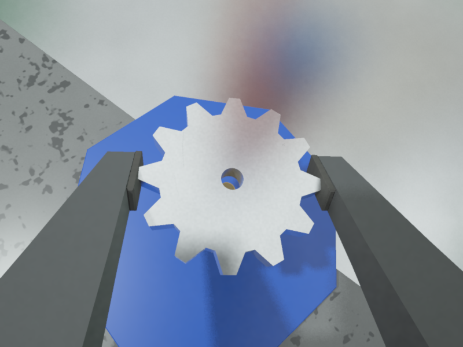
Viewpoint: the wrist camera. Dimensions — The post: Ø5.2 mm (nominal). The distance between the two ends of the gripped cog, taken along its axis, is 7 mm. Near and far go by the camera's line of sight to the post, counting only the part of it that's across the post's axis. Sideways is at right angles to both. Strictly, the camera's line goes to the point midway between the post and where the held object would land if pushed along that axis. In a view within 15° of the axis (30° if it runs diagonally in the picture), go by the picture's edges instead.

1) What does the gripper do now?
It's lined up and straight, so slide it straight on.

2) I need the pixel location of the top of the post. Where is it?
(226, 190)

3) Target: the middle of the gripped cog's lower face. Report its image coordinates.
(229, 186)

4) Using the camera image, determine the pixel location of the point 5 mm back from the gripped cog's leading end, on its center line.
(231, 181)

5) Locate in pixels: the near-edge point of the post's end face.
(223, 197)

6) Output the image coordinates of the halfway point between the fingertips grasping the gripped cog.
(228, 162)

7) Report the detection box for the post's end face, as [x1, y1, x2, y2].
[218, 181, 235, 198]

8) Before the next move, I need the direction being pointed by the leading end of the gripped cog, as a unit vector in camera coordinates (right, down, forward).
[-0.12, 0.30, 0.95]

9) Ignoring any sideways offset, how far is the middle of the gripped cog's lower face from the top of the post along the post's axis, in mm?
5 mm

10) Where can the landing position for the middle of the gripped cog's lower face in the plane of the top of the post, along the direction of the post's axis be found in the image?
(227, 190)
